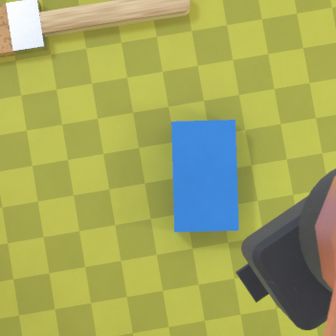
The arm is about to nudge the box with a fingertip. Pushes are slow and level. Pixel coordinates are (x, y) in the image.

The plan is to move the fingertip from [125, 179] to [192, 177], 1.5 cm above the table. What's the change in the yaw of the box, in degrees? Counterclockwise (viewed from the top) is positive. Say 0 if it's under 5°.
0
